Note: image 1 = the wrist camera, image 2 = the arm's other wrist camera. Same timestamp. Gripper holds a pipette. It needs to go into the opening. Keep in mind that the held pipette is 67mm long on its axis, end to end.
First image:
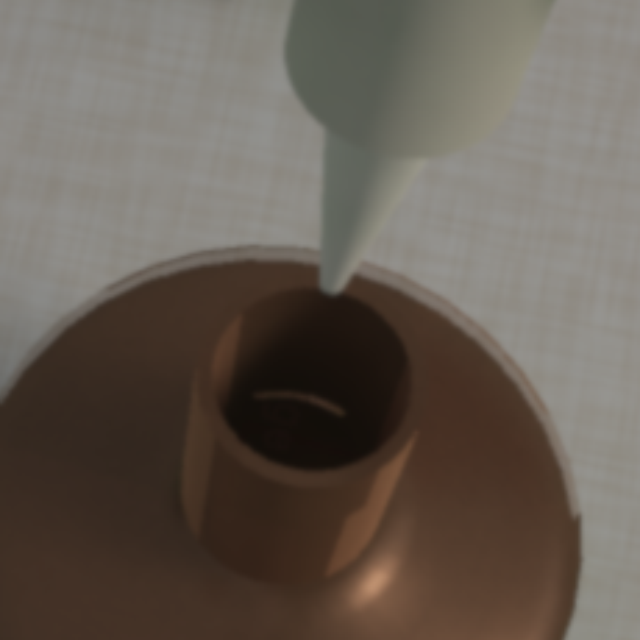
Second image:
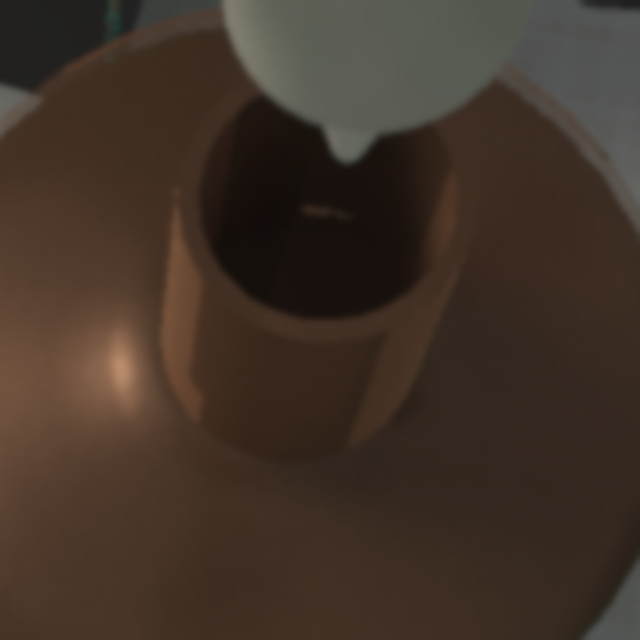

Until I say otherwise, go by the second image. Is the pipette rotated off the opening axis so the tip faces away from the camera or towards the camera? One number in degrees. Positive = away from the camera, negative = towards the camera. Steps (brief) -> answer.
If it were straight, the pipette would be seen about 26° from end-on
It's seen about 19° from end-on
Its tail end leans 26 - 19 = 7° towards the camera, so its tip points away from the camera
Answer: 7
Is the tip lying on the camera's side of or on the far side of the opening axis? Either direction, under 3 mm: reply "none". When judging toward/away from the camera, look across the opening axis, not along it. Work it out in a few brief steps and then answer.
The second image: tip at (348, 145), opening at (327, 197)
The first image: tip at (331, 283), opening at (312, 378)
Let g be the gap along the axis, d the offset away from the second image's camera, and s the offset to the right in the second image
s ≈ 0.5 mm
In the second image it looks 3.0 mm out along the axis: 0.41 g + 0.91 d = 3.0
In the first image it looks 7.0 mm out along the axis: 0.44 g - 0.9 d = 7.0
Solving: g = 11.8 mm, d = -2.0 mm
Answer: none
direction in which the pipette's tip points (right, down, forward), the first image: [-0.07, 0.36, 0.93]
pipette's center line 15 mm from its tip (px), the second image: (365, 46)
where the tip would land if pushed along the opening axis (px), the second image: (326, 229)
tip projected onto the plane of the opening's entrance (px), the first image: (312, 354)
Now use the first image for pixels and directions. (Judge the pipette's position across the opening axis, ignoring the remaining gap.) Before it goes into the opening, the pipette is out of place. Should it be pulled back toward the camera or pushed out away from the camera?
Pulled back
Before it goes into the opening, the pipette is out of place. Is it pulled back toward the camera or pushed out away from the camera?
Pushed out
